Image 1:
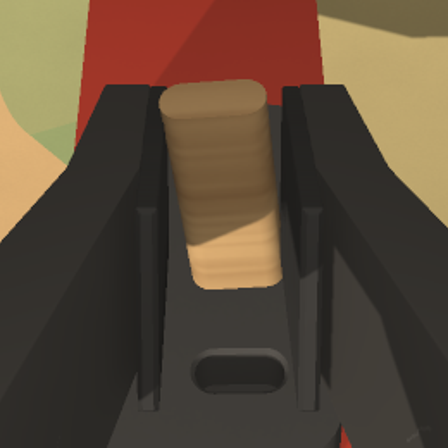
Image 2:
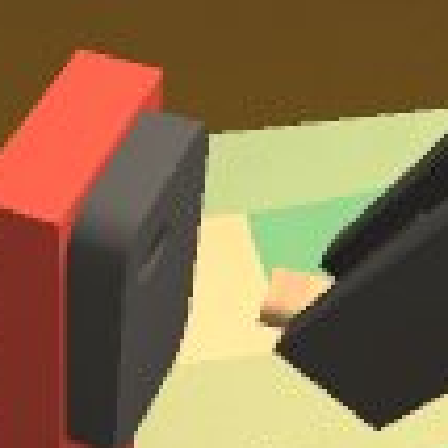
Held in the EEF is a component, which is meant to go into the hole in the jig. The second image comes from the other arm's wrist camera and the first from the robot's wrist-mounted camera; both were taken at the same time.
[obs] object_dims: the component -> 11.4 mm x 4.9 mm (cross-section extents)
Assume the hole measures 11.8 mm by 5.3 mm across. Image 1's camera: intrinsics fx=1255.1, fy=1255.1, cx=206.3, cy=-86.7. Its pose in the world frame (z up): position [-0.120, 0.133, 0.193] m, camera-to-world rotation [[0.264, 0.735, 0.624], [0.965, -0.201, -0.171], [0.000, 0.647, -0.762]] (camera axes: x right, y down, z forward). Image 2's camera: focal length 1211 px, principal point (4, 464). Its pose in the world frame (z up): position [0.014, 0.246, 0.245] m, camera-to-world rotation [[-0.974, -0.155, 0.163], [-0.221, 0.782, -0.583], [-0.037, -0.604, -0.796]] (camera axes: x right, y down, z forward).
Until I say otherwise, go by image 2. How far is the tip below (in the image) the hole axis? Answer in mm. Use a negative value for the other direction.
1.6
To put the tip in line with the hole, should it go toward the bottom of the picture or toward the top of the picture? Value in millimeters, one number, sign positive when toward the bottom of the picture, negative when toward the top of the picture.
-1.6
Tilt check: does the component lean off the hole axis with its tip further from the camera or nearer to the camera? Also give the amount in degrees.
Nearer, 3 deg
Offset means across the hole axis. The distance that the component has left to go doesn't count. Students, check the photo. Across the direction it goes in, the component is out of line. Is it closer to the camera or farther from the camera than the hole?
Farther
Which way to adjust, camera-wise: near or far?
Near.
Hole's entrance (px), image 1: (239, 370)
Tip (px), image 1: (238, 270)
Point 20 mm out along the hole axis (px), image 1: (237, 282)
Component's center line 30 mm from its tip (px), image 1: (214, 108)
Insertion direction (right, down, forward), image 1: [0.03, 0.76, 0.65]
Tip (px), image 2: (267, 294)
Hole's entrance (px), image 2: (155, 250)
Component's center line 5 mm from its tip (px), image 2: (298, 302)
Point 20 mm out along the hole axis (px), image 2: (272, 285)
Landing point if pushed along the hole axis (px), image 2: (154, 260)
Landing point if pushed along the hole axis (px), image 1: (240, 356)
